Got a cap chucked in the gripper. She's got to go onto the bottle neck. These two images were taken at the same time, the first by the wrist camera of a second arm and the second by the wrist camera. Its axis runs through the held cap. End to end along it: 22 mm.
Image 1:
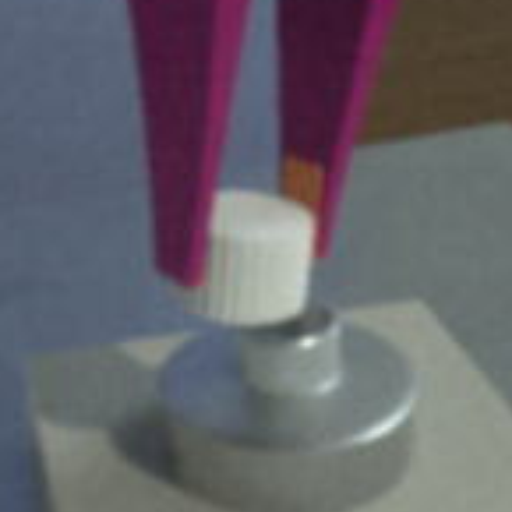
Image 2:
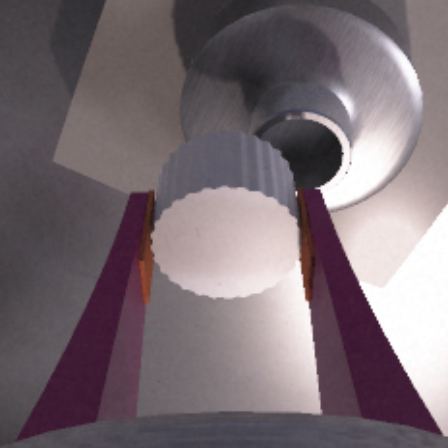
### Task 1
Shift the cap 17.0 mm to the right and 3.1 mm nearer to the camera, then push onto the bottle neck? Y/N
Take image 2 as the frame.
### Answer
No. Tilt the cap's rear end 7° to the left, pivoting on its leading end. Then make that move, and push it straight on.
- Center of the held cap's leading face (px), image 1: [237, 295]
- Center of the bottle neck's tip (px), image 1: [287, 317]
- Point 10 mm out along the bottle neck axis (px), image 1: [287, 283]
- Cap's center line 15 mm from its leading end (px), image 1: [242, 239]
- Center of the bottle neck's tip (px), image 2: [299, 156]
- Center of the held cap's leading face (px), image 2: [226, 187]
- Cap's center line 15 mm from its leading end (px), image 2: [226, 227]
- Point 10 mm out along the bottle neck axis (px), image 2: [298, 178]
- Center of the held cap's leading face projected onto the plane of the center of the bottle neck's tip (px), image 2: [232, 158]
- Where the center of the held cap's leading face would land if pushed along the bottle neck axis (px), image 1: [238, 341]
